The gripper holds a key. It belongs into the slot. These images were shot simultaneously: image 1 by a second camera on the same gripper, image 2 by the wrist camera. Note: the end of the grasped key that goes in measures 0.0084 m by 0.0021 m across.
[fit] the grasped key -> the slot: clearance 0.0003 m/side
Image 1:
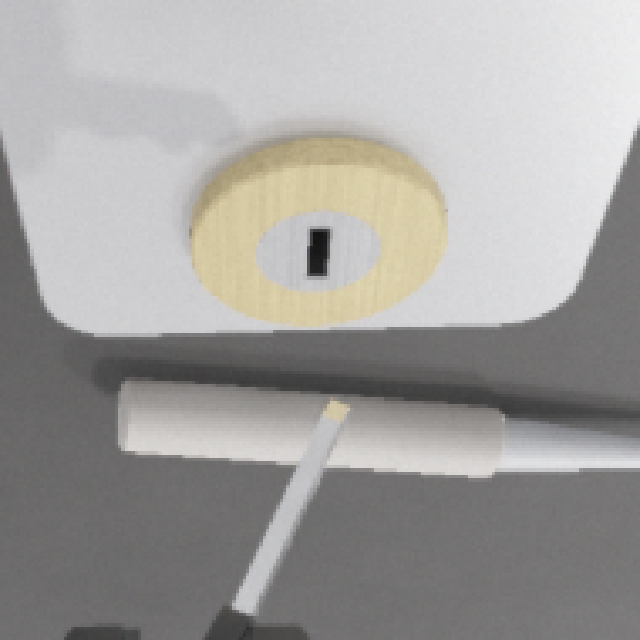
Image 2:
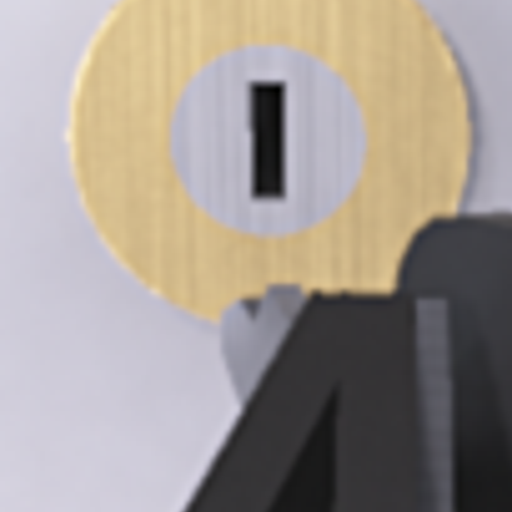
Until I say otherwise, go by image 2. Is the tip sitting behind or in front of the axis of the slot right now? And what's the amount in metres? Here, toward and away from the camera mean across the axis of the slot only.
behind, 0.0061 m
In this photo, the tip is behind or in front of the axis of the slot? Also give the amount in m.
behind, 0.0061 m
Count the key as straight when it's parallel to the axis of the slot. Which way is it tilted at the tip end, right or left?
left
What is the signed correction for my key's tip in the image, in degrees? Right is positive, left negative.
24°
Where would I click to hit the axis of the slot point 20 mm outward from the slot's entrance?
(254, 223)
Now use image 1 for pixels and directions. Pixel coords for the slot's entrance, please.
(318, 252)
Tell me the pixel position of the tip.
(340, 407)
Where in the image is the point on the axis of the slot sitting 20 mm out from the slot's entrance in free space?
(325, 406)
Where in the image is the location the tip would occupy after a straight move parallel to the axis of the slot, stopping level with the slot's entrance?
(331, 217)
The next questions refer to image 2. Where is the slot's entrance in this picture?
(267, 141)
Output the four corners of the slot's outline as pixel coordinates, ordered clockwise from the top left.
(248, 81), (284, 81), (286, 200), (251, 200)
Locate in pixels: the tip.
(235, 332)
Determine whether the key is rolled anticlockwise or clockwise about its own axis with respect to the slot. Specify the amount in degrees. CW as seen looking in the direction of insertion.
clockwise, 3°
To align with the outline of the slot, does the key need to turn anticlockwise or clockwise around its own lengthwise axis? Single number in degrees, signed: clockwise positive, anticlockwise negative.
-3
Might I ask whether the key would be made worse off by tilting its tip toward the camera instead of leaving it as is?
No
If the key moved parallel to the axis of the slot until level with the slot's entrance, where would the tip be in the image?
(254, 219)
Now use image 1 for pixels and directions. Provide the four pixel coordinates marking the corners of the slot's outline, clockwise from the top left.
(308, 227), (332, 226), (327, 276), (305, 277)
